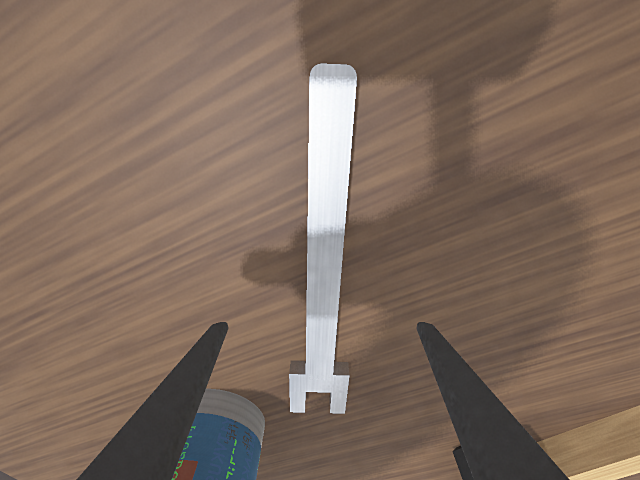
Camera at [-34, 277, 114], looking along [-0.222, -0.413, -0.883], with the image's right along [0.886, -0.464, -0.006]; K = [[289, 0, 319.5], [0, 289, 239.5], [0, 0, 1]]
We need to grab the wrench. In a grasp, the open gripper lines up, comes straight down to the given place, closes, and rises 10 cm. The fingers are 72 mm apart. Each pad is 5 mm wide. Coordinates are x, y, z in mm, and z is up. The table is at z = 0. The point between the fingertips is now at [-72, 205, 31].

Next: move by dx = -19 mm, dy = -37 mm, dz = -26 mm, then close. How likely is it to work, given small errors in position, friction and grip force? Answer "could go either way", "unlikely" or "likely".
likely

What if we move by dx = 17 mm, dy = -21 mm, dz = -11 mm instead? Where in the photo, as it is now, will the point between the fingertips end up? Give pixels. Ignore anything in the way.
[380, 325]

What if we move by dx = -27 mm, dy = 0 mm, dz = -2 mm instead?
[264, 345]
